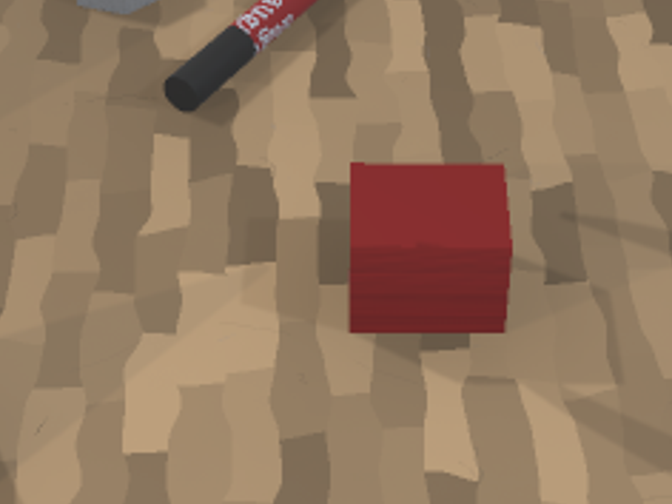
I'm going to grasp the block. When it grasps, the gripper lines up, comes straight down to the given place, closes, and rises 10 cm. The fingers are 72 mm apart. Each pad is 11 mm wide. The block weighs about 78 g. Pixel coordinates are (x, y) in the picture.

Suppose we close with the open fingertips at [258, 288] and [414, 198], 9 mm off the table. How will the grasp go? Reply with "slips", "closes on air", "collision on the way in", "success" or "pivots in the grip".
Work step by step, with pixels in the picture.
Way in: clear.
The fingers overlap it by 30 mm from their tips.
They meet a corner or a slope.
That's too steep for friction to hold.
Answer: slips
